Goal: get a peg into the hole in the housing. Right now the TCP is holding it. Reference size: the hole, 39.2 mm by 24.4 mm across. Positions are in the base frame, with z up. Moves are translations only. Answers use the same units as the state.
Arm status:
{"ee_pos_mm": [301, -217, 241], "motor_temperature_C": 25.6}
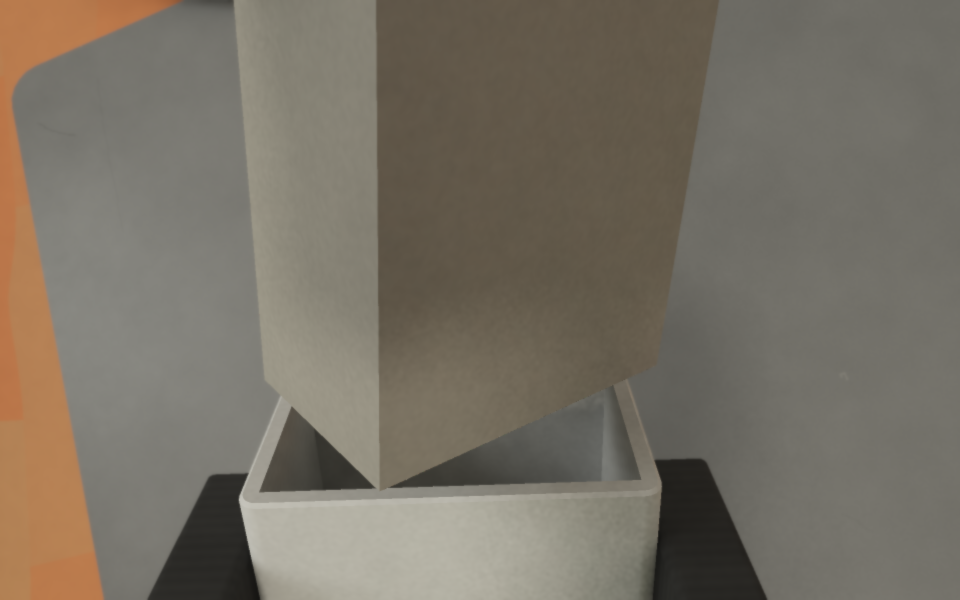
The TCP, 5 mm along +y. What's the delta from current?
[0, 5, 0]
